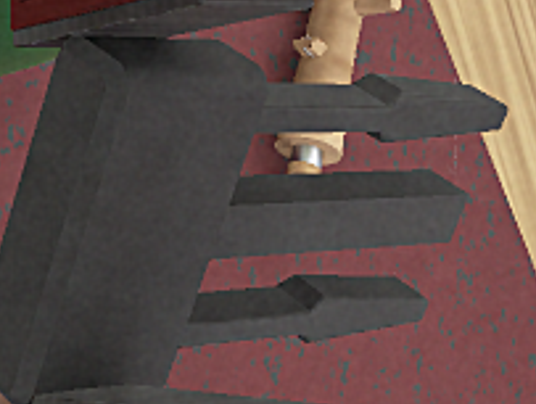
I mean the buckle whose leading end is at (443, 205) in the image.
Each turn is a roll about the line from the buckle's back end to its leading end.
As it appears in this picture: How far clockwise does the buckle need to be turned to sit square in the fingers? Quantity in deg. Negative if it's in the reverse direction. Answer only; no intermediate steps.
-30

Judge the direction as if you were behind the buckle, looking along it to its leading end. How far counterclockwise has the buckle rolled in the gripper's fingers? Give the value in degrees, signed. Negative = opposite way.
-30

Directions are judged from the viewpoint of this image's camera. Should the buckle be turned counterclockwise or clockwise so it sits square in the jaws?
Counterclockwise
